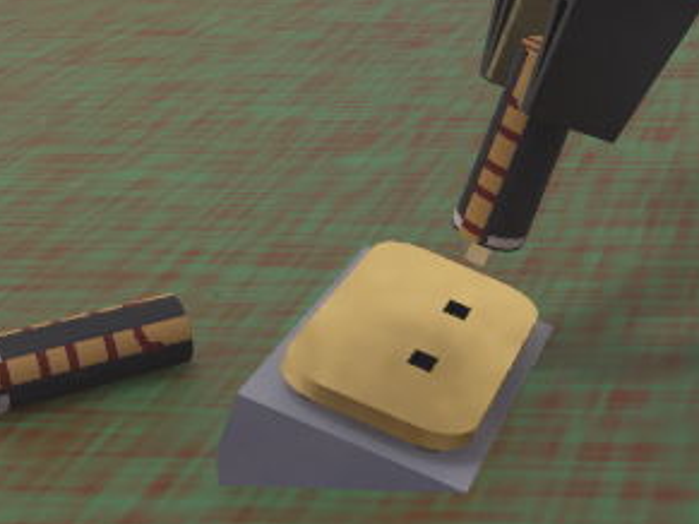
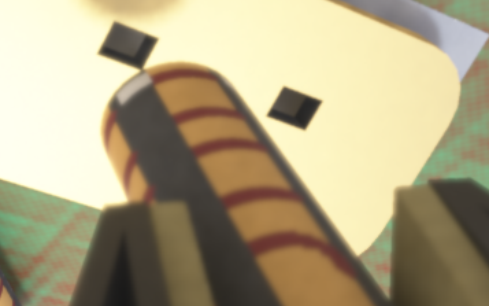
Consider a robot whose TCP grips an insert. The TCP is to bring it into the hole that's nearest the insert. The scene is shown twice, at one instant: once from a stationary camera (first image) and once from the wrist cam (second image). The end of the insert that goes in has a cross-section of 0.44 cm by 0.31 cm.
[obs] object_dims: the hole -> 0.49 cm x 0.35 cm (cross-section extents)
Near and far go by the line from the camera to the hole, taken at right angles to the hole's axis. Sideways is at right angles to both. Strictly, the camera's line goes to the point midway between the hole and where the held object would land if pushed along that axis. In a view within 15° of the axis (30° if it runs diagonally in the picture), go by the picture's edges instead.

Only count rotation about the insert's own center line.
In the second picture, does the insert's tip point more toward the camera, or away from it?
away
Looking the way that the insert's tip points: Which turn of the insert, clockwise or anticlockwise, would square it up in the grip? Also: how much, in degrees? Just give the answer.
30 degrees anticlockwise
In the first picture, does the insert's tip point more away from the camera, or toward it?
away
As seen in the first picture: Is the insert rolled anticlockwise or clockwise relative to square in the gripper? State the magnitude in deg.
30 degrees clockwise
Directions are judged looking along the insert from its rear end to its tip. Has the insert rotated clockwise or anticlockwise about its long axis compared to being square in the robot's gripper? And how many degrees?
30 degrees clockwise
